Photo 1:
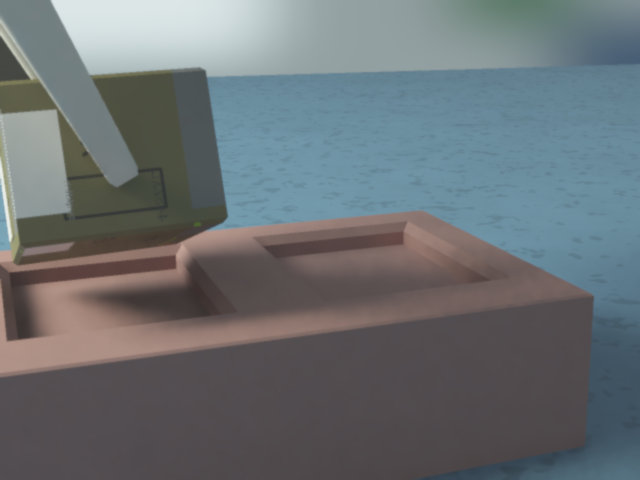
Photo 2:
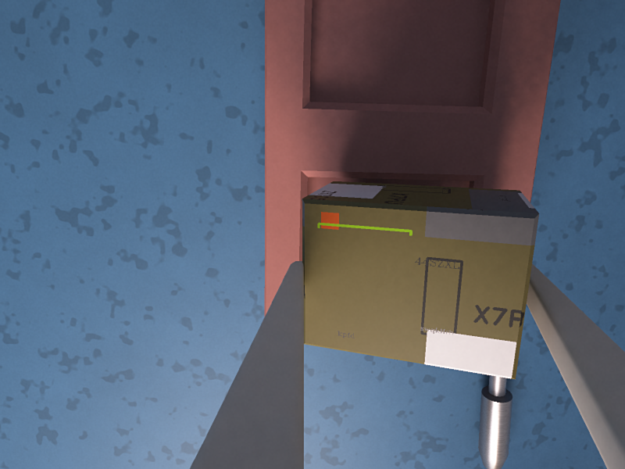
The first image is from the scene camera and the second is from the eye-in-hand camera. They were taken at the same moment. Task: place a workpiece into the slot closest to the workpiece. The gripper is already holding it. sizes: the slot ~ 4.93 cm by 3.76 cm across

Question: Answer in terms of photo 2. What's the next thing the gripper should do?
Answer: Swing the workpiece's back end 19 degrees to the right, pivoting on its leading end. Move the workpiece 6.1 mm to the left and 0.5 mm toward the bottom of the picture. Then slide it straight in.
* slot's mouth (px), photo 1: x=108, y=285
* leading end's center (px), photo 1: x=111, y=246
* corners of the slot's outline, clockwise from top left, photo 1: x=8, y=263, x=175, y=246, x=225, y=310, x=18, y=336
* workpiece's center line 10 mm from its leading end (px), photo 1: x=104, y=196
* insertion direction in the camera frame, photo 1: [0.01, 0.97, 0.26]
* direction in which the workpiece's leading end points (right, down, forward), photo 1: [0.15, 0.99, -0.04]
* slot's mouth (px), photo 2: x=388, y=242
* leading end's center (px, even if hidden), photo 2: x=416, y=249
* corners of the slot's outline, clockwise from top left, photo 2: x=307, y=177, x=476, y=181, x=462, y=302, x=304, y=299
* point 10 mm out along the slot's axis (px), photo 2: x=395, y=251
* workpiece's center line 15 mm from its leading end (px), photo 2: x=411, y=267
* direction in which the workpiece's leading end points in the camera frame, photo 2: [0.30, -0.25, 0.92]
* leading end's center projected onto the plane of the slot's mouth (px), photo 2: x=408, y=240
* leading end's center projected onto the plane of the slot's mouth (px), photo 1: x=115, y=293
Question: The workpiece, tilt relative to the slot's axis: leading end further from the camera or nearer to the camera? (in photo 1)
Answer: nearer
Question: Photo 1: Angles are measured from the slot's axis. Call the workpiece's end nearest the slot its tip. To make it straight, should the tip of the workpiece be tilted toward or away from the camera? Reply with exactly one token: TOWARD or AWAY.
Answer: AWAY
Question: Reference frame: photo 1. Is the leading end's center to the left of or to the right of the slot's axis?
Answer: right
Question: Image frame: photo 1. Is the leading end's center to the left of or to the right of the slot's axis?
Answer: right
